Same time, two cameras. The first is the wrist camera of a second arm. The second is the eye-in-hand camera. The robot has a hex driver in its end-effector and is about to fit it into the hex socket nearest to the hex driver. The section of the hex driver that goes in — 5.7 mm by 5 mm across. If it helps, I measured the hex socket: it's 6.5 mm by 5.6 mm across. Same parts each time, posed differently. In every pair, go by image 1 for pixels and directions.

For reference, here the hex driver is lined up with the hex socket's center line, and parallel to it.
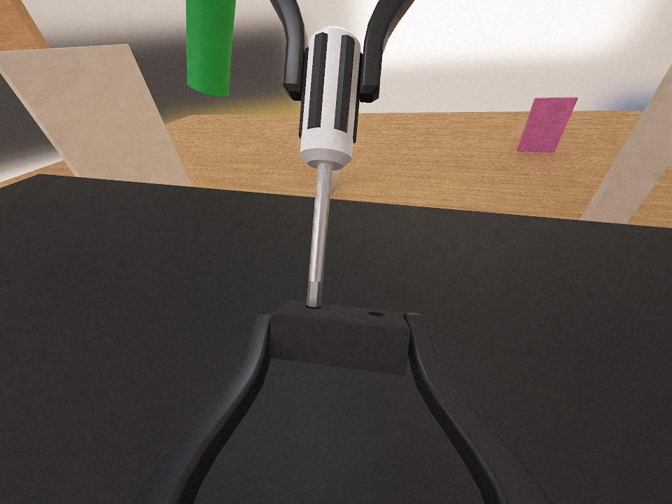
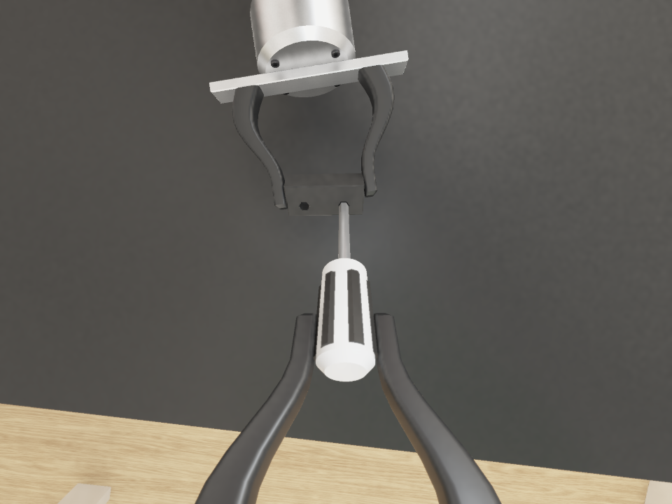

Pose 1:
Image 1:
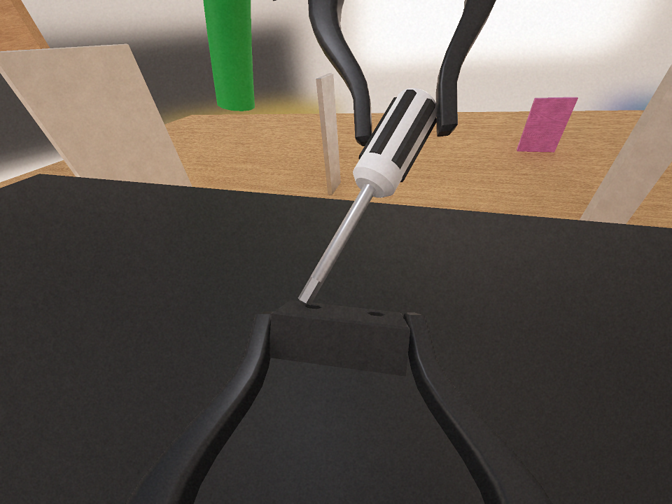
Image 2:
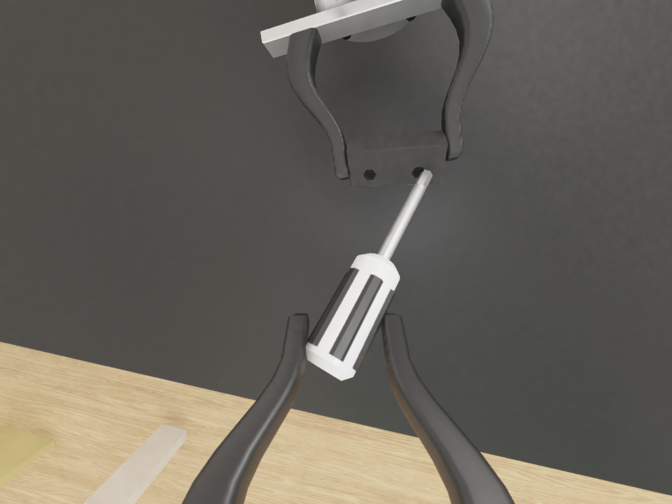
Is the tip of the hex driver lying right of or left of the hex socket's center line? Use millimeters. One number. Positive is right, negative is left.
-3.9
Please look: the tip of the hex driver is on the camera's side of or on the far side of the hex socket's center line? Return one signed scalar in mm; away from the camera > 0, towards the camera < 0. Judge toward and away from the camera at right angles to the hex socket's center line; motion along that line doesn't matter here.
0.9

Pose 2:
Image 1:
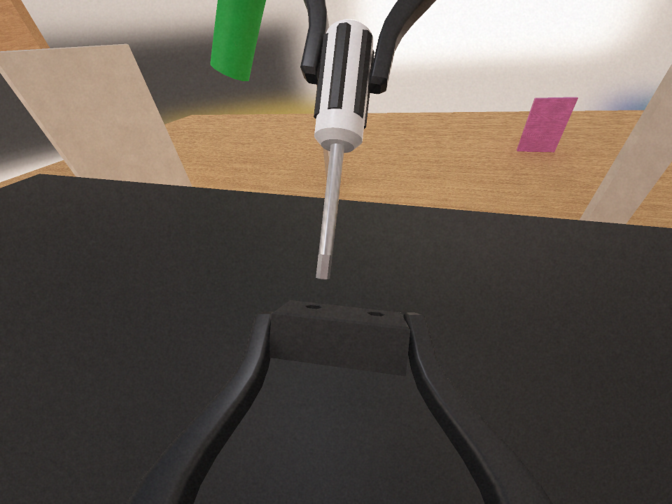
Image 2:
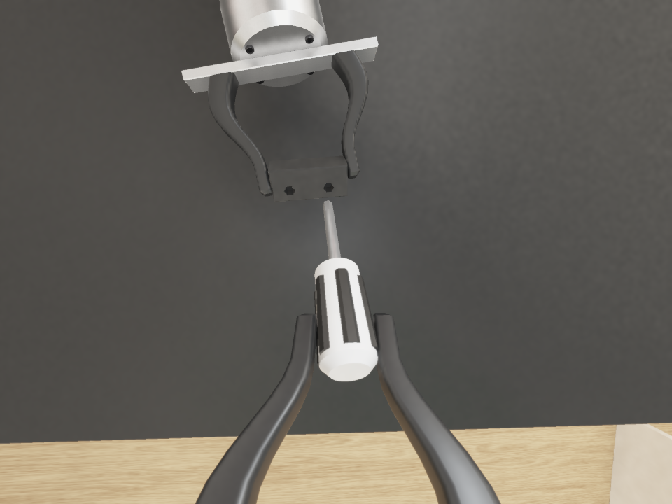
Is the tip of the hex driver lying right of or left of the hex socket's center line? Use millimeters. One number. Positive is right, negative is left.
2.7
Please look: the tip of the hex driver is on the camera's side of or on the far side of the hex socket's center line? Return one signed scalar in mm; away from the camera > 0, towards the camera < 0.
4.9

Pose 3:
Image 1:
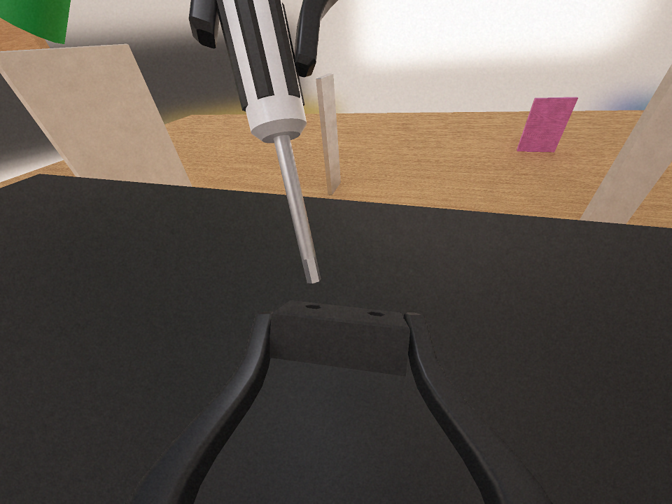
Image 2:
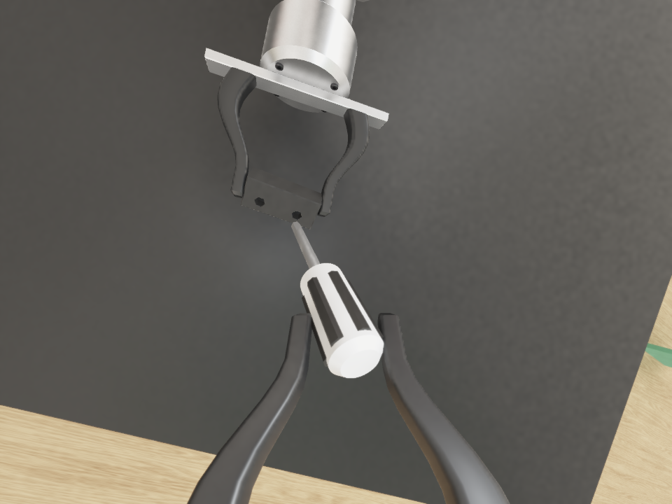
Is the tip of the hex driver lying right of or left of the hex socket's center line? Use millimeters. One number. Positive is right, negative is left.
-0.5
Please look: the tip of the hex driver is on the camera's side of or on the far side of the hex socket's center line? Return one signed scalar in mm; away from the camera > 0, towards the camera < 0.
1.5
